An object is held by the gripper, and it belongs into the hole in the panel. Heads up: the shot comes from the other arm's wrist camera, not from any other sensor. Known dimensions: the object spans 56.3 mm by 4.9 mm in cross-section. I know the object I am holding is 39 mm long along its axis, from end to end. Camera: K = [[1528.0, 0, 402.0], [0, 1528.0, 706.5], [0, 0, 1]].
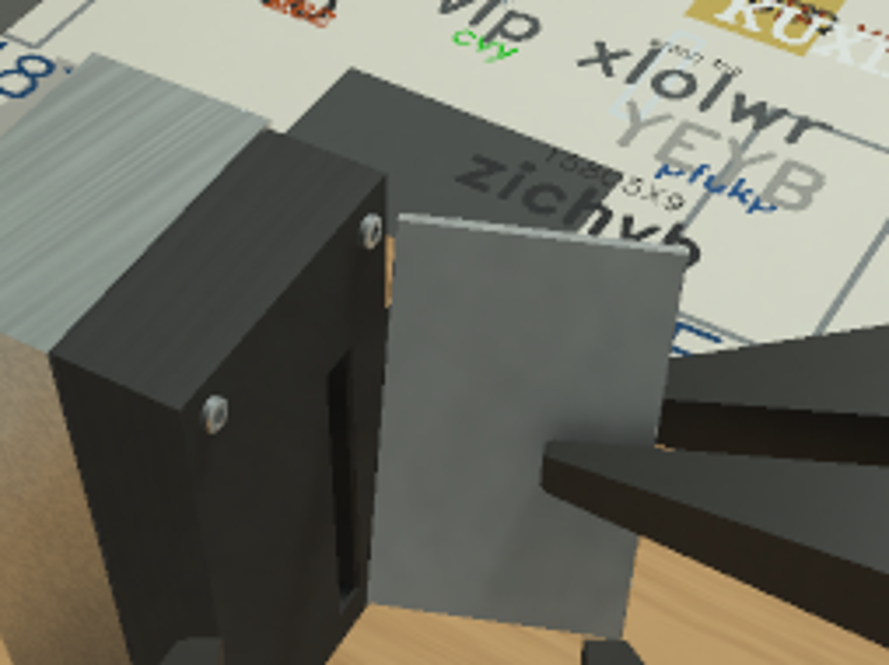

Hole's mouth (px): [345, 493]
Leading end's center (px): [382, 418]
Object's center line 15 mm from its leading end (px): [486, 431]
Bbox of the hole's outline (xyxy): [329, 351, 358, 610]
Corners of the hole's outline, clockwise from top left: [349, 351], [358, 588], [342, 610], [329, 376]
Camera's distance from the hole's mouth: 24.4 cm
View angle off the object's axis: 82°
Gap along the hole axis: 8.2 mm
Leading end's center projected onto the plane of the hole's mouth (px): [333, 396]
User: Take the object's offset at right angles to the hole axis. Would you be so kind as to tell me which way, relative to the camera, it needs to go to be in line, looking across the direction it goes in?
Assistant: Away from the camera
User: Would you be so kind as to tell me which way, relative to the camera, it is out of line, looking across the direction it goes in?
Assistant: Toward the camera
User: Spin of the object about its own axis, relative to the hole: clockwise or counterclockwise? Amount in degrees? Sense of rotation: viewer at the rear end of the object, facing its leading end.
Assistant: Clockwise, 29°
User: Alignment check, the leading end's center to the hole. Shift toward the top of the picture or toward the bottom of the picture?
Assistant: Down
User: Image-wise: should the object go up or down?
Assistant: Down
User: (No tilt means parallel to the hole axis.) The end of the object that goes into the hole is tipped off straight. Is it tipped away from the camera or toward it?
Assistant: toward
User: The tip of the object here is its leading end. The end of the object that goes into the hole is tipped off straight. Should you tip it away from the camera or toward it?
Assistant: away
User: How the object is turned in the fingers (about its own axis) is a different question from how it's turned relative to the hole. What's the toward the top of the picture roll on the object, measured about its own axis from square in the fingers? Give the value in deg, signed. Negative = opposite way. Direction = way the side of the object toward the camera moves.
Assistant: 29
